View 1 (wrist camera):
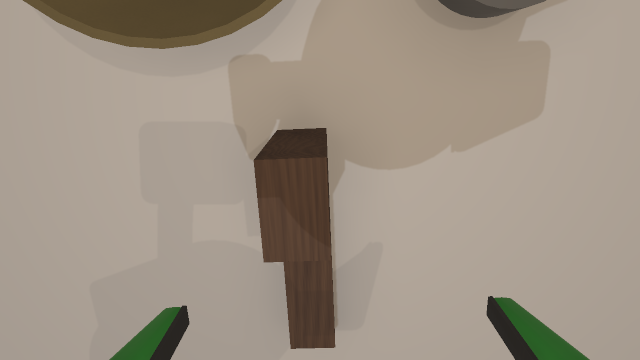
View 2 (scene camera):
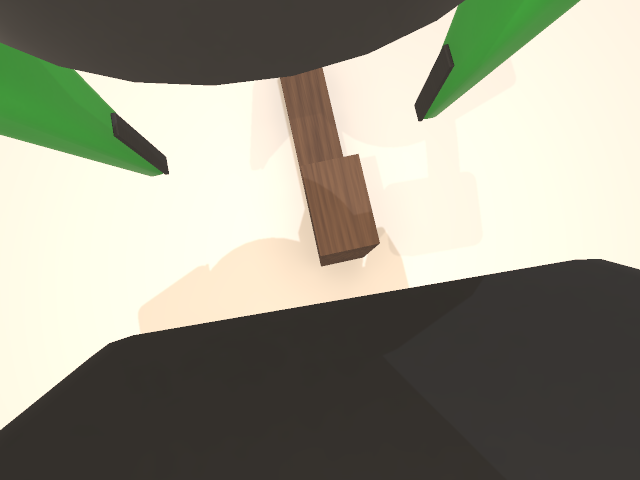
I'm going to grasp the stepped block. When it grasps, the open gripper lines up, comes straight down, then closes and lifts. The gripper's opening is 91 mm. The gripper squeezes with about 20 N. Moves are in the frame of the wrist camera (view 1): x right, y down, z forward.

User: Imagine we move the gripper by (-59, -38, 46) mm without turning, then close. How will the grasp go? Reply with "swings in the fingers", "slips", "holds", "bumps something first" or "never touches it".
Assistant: bumps something first

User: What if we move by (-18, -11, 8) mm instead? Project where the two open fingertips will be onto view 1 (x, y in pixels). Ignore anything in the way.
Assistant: (142, 273) and (420, 264)
